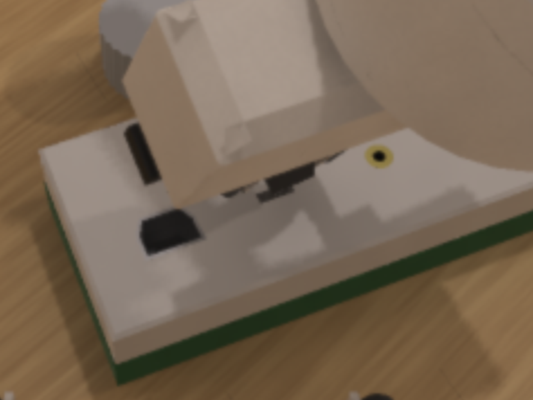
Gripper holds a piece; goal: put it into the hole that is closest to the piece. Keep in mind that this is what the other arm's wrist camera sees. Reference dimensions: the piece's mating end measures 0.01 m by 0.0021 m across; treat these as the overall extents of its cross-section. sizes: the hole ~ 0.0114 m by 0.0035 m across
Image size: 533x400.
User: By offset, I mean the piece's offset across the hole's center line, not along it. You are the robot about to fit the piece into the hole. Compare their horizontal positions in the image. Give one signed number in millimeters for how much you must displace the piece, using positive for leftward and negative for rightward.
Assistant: +3.2 mm

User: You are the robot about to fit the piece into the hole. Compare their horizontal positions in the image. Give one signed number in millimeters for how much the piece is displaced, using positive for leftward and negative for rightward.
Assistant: -3.2 mm

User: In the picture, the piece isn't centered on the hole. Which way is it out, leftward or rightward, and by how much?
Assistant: Rightward, 3.2 mm

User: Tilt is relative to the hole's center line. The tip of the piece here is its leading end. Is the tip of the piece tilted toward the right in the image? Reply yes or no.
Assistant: yes

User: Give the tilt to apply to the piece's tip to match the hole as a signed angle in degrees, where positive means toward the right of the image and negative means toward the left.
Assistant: -7°

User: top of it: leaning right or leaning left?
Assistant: left

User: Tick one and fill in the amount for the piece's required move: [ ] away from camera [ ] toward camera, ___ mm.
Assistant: Toward camera, 2.2 mm

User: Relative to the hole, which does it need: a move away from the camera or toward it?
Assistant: toward

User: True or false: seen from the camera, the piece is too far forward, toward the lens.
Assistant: False
